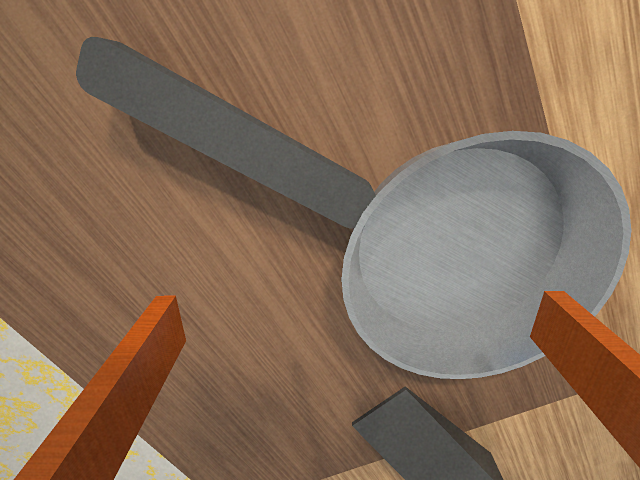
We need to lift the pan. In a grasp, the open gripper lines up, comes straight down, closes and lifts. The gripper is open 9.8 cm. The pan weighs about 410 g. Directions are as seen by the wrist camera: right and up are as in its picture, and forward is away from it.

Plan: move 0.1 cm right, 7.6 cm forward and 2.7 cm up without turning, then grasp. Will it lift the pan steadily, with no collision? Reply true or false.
false

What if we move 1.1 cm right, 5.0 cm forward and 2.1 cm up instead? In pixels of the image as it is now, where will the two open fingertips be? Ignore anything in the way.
[255, 241] and [484, 238]

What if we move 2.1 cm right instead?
[259, 316] and [611, 312]

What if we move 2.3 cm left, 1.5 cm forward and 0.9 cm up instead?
[129, 278] and [432, 274]

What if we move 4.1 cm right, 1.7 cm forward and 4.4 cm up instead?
[328, 172] and [625, 168]

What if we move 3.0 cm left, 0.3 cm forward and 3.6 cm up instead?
[83, 190] and [422, 186]

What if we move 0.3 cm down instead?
[182, 328] and [534, 324]

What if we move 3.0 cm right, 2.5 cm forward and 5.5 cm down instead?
[297, 455] and [574, 452]

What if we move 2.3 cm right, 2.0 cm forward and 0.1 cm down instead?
[274, 305] and [563, 301]
